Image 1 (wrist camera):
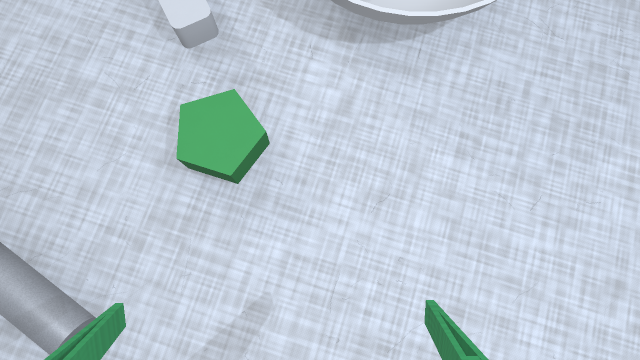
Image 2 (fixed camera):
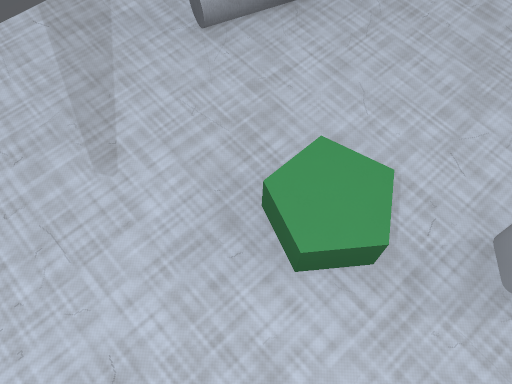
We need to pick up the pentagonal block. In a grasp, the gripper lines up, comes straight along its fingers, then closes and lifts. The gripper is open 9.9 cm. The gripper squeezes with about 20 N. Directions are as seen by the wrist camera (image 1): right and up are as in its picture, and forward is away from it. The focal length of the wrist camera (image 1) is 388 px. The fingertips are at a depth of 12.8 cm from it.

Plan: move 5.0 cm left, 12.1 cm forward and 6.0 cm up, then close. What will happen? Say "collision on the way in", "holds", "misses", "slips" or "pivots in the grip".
holds
